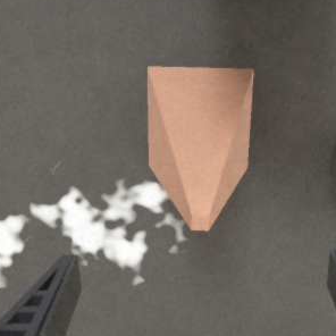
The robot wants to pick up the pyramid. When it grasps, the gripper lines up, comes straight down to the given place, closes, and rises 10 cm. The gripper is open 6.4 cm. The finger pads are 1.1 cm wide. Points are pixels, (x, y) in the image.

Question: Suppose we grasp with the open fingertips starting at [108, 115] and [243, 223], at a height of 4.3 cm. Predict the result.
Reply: It slips out as the fingers close.
